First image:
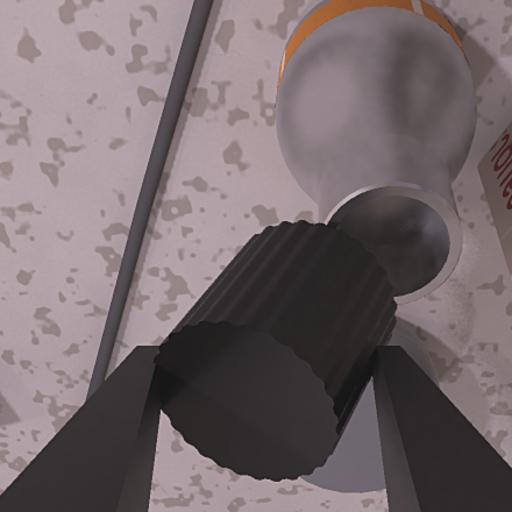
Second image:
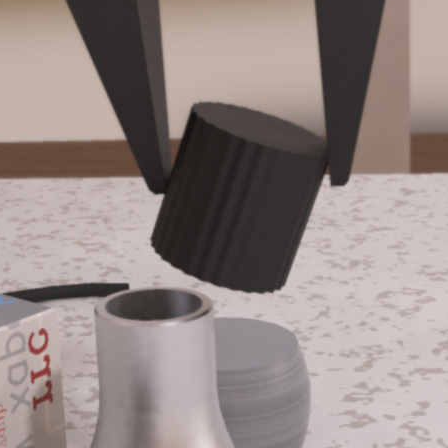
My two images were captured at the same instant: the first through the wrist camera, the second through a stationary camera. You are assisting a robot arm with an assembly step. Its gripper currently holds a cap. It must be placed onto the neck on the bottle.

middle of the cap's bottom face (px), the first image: (313,298)
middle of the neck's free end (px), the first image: (389,248)
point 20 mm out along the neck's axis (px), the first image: (398,324)
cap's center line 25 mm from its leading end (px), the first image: (249,395)
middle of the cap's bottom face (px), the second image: (217,260)
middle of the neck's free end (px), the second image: (153,304)
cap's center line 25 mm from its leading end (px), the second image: (258,138)
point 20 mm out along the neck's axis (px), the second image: (148,202)
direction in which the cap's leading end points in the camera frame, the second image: [-0.27, 0.91, 0.31]
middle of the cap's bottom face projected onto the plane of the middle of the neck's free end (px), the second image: (219,298)
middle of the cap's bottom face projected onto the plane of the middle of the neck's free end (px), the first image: (313,271)
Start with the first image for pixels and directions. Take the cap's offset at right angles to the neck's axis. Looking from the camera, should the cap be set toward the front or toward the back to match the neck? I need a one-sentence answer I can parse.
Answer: It should be set toward the front.
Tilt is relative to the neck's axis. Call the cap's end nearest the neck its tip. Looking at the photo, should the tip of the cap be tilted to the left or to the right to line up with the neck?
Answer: To the left.
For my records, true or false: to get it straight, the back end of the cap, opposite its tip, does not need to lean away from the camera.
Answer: False
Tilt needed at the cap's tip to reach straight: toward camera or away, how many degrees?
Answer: Toward, 3°
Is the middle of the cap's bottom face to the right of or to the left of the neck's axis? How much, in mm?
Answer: left, 12 mm
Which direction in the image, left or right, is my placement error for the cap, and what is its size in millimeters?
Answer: Left, 12 mm
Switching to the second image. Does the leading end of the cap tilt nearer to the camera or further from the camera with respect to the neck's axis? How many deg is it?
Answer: further, 5°
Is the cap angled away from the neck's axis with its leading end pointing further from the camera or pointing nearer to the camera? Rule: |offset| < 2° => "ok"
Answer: further
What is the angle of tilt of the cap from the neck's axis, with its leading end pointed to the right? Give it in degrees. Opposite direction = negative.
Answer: -19
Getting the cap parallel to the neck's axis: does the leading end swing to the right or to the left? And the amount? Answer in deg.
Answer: right, 19°
